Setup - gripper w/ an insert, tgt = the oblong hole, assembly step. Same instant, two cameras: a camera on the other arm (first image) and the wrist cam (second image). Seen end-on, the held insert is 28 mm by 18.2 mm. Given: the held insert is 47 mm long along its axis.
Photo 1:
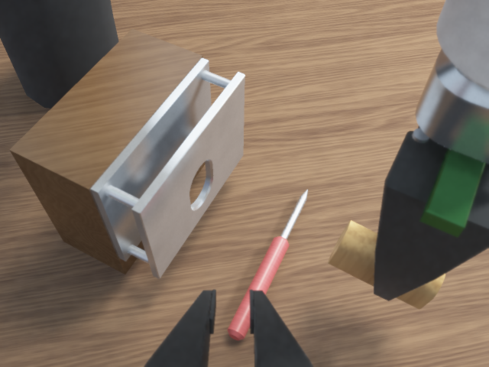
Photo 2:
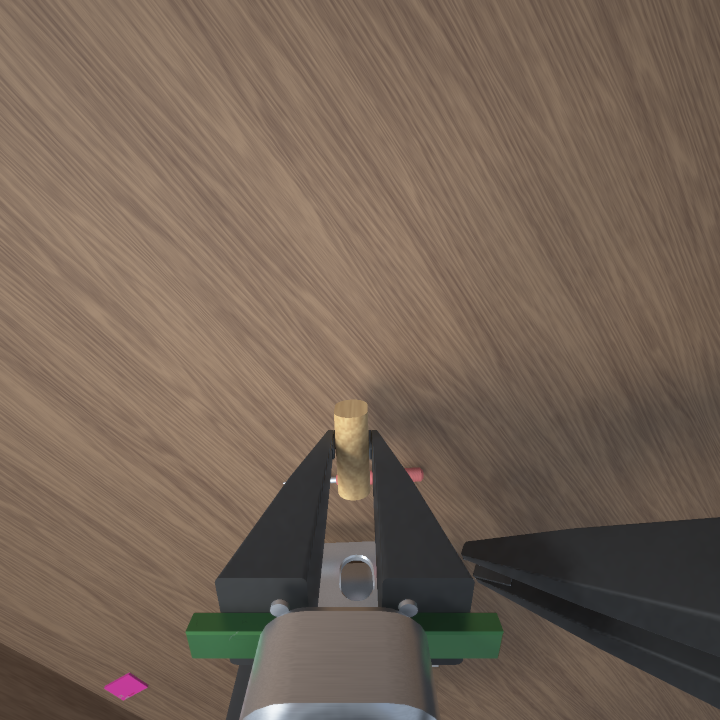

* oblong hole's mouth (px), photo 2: (356, 576)
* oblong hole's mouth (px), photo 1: (201, 185)
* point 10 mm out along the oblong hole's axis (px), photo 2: (356, 565)
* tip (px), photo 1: (338, 242)
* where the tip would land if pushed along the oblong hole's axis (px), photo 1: (202, 179)
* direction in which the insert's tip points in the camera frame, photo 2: [0.04, 0.97, 0.22]
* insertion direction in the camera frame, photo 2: [0.00, 0.94, 0.33]
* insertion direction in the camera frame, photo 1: [-0.88, -0.40, 0.26]
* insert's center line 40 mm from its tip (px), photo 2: (351, 420)

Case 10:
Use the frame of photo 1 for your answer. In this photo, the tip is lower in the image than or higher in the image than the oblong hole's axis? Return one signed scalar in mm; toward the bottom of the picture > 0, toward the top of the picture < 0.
-2.8

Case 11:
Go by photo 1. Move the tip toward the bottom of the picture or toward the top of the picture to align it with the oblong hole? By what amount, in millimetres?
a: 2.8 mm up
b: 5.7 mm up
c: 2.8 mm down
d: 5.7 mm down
c

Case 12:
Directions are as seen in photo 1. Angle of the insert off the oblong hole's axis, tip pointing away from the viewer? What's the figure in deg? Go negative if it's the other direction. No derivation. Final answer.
-7

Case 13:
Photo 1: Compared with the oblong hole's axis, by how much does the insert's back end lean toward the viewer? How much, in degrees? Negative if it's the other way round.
-7
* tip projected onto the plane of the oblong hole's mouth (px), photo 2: (355, 581)

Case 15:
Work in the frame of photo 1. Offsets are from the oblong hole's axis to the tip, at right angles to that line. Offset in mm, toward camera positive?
2.4 mm

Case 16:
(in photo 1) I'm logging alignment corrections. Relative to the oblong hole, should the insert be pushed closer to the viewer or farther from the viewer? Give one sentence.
It should be pushed farther from the viewer.
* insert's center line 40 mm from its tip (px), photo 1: (416, 280)
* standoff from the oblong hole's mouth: 76.3 mm
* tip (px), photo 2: (354, 485)
